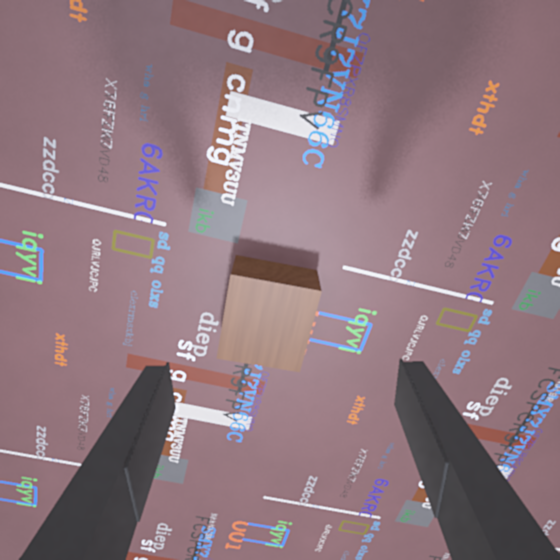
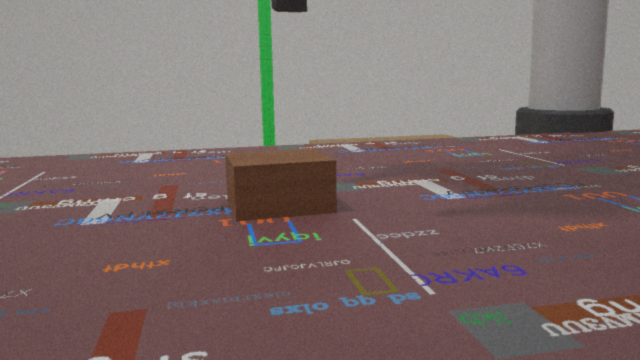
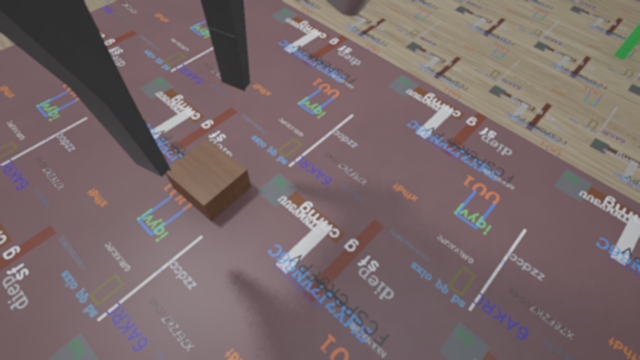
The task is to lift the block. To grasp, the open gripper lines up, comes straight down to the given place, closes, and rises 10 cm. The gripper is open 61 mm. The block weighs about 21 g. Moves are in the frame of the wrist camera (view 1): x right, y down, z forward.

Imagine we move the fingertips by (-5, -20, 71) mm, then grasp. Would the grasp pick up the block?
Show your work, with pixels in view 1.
Open fingertips: (203, 298) and (341, 296)
Their height above the table: 13 mm
Way in: clear.
The fingers overlap it by 10 mm from their tips.
Width at the pads: 41 mm
Once gripped, the pads press on it about 5° from head-on.
Weight: about 21 g
Center of mass: (267, 313), 9 mm horizontally from the middle of where it's gripped
The pads can hold that.
Answer: Yes

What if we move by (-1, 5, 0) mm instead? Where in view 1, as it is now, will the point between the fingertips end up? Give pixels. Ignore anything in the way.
(282, 402)

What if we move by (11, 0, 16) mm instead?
(319, 371)
